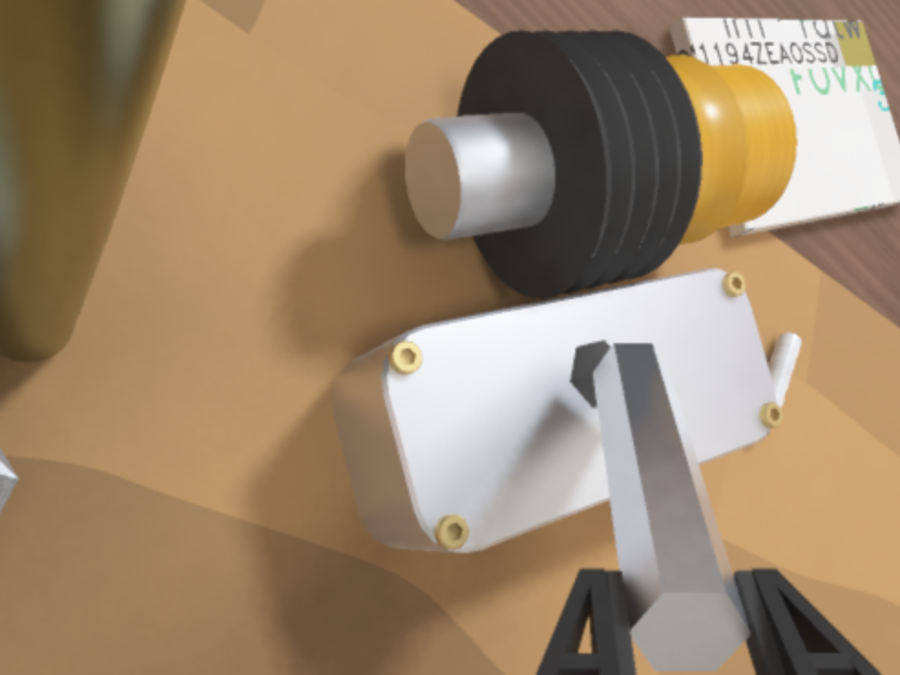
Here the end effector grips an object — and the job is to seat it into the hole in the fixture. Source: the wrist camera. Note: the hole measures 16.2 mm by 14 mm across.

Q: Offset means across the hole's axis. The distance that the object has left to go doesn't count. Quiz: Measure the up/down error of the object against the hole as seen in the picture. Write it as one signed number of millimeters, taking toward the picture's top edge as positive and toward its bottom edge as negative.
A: -1.6 mm
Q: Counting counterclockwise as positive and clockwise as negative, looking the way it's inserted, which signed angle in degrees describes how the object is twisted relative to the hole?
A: -7°
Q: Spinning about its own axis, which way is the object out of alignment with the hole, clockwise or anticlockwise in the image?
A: It's out clockwise.
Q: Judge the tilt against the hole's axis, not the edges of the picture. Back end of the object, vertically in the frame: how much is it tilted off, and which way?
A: 29°, down
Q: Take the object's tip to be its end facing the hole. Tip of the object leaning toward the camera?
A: No
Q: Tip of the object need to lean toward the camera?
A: Yes
